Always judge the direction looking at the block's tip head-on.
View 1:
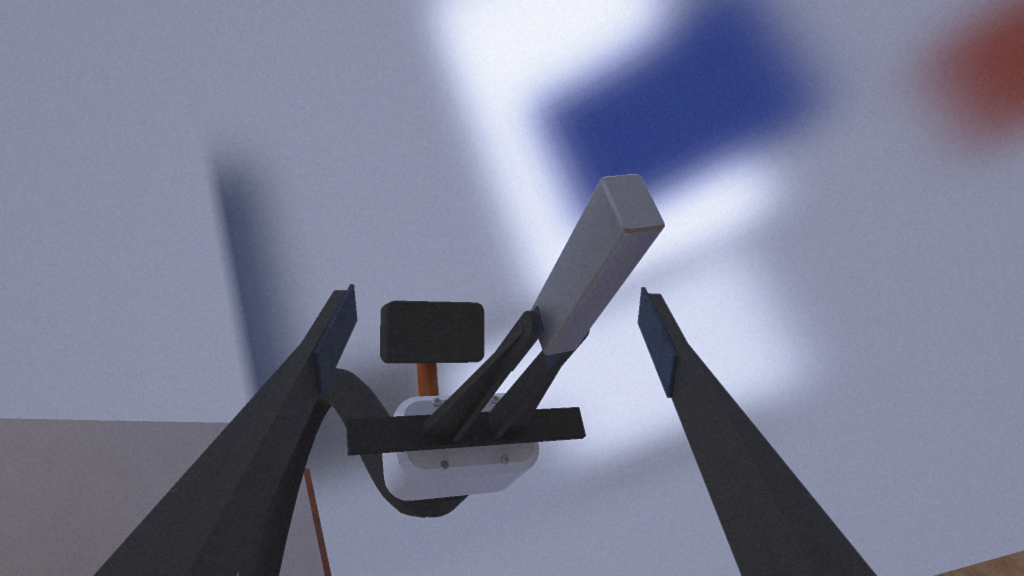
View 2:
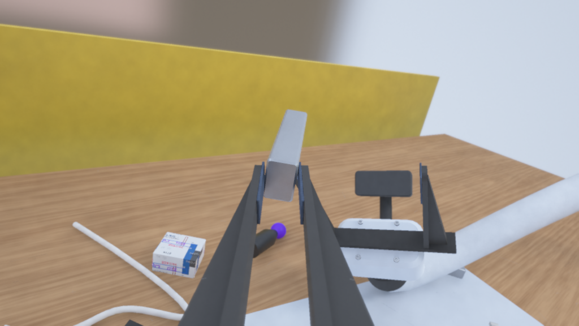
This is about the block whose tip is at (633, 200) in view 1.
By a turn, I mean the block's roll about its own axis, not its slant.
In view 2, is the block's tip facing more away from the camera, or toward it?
Away
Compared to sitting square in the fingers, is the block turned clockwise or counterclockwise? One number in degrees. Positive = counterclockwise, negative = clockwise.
8
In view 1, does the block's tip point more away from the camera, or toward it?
Toward
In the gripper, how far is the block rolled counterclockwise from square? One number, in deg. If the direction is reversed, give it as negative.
8
